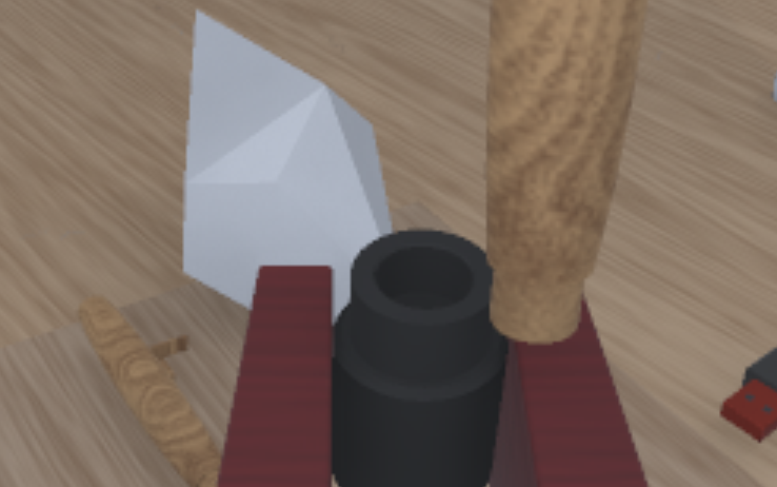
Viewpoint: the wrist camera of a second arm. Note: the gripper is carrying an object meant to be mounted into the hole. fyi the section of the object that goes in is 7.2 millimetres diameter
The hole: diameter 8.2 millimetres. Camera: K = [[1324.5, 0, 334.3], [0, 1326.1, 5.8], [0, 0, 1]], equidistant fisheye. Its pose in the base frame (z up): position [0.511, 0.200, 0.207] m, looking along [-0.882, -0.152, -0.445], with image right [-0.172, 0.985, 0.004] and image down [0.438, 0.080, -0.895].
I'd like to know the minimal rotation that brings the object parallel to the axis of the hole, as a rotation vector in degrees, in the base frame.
[0, 12, 0]

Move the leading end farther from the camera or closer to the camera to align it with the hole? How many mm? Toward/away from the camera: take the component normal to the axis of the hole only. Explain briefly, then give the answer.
Leading end at [533, 321], hole at [424, 275]
Gap along the axis ≈ 1.4 mm
Pushed straight in, it lands at [531, 333]
Its miss has a component of 48.4 px closer to the camera
Scale that way ≈ 8.06 px/mm
Offset = 48.4 / 8.06 = 6.0 mm
Final answer: 6.0 mm farther

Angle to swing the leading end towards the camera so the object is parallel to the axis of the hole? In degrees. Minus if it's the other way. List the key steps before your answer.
If it were straight, the object would be seen about 48° from end-on
It's seen about 60° from end-on
Its back end leans 60 - 48 = 12° farther from the camera, so its leading end points closer to the camera
Final answer: -12

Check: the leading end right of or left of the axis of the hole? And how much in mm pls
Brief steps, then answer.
Leading end at [533, 321], hole at [424, 275]
Gap along the axis ≈ 1.4 mm
Pushed straight in, it lands at [531, 333]
Its miss has a component of 112.6 px right
Scale that way ≈ 12.24 px/mm
Offset = 112.6 / 12.24 = 9.2 mm
Final answer: 9.2 mm right

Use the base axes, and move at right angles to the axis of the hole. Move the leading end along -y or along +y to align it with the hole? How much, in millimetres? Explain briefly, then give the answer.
Move right ≈ -9.2 mm, along [-0.02, 1.00, -0.01]
Move farther from the camera ≈ 6.0 mm, along [-1.00, -0.02, 0.04]
y: -9.2 × 1.0 + 6.0 × -0.02 = -9.3 mm
Final answer: 9.3 mm -y

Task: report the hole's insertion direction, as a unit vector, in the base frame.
[-0.04, -0.02, -1.00]

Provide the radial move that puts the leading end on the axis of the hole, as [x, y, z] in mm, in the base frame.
[-5.8, -9.3, 0.4]

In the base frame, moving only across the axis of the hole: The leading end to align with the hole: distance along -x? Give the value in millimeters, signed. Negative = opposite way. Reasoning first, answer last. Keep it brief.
Move right ≈ -9.2 mm, along [-0.02, 1.00, -0.01]
Move farther from the camera ≈ 6.0 mm, along [-1.00, -0.02, 0.04]
x: -9.2 × -0.02 + 6.0 × -1.0 = -5.8 mm
Final answer: 5.8

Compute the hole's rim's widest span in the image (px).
97

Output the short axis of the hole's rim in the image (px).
63

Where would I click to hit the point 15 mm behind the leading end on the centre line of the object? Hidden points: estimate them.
[553, 147]

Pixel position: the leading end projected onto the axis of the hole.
[425, 262]
